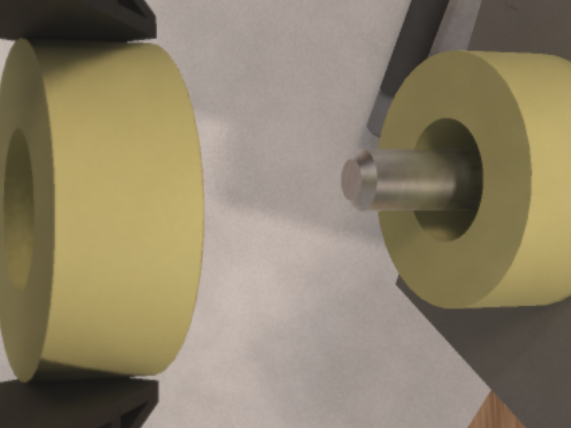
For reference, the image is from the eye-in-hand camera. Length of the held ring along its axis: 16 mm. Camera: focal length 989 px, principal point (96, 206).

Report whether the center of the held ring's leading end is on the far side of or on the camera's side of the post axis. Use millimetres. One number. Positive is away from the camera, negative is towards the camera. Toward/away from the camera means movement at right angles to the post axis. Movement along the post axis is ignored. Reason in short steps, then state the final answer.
Leading end at (145, 209), post at (351, 179)
Gap along the axis ≈ 39.8 mm
Pushed straight on, it lands at (427, 207)
Its miss has a component of 76.2 px towards the camera
Scale that way ≈ 3.79 px/mm
Offset = 76.2 / 3.79 = 20.1 mm
So: -20.1
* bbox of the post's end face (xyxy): [340, 159, 361, 200]
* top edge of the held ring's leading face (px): (144, 45)
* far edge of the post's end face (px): (340, 180)
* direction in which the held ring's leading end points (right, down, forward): [0.96, -0.01, 0.26]
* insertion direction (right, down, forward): [0.96, -0.01, 0.26]
